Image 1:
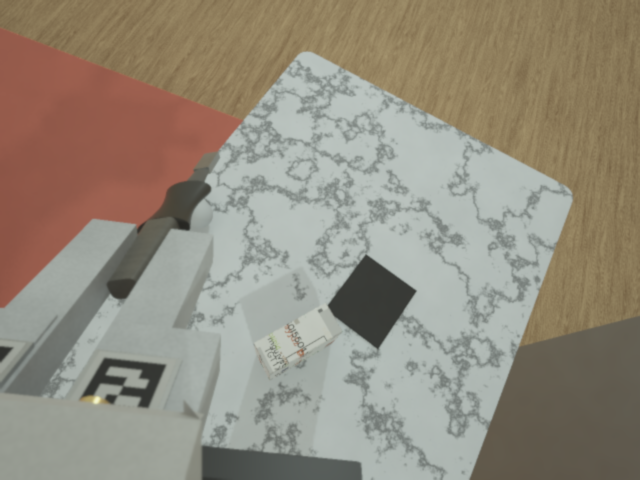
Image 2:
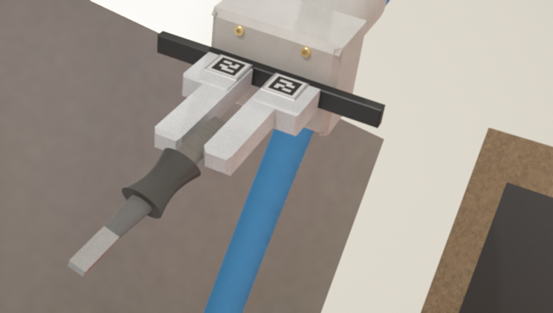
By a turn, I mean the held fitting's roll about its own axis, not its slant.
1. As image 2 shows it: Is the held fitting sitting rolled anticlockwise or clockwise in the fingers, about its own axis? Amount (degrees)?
clockwise, 18 degrees
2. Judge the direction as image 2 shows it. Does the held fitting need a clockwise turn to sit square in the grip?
no
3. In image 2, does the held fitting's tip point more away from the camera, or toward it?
toward
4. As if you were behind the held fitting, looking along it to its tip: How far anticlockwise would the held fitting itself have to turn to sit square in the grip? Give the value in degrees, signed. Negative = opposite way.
-18
